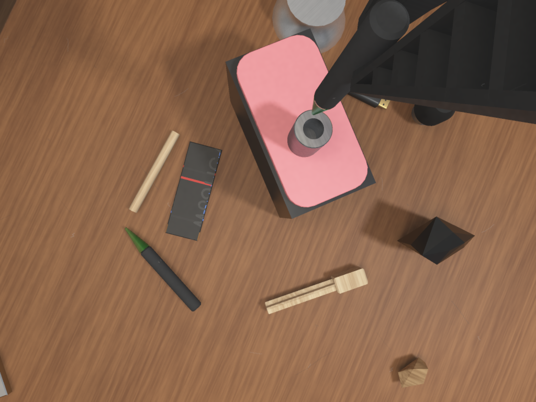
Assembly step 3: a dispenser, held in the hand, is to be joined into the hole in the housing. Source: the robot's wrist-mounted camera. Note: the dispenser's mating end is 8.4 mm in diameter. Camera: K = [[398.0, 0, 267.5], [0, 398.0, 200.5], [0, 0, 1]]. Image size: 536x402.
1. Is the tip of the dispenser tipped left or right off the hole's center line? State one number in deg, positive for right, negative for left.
-2
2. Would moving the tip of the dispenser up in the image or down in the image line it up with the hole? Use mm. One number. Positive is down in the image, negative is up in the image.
0.7
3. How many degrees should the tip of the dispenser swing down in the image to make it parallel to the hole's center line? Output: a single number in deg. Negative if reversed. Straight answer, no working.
0
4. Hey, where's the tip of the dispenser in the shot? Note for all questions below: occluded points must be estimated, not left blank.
(313, 113)
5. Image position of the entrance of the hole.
(313, 128)
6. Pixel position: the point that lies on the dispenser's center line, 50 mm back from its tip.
(353, 64)
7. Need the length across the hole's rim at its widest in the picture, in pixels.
21 px
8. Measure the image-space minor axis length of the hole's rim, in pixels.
21 px
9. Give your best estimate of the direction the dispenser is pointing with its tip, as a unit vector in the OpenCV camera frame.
[-0.10, 0.04, 0.99]
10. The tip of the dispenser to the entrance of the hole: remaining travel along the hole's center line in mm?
25.5 mm
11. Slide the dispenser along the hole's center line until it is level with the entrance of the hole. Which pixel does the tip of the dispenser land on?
(303, 127)
